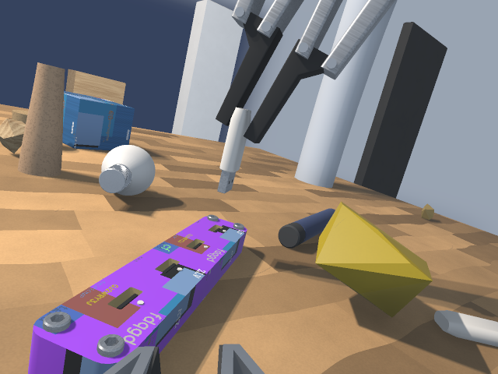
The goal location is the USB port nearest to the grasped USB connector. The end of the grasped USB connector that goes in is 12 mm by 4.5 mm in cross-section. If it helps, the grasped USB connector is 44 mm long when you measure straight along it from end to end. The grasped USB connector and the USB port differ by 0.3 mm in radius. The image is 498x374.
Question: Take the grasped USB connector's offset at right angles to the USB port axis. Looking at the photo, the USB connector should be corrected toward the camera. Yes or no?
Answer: No

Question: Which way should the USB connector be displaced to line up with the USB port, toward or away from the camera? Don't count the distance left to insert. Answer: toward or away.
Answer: away

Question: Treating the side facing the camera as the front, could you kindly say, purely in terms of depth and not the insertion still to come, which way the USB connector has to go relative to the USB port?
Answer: Toward the back
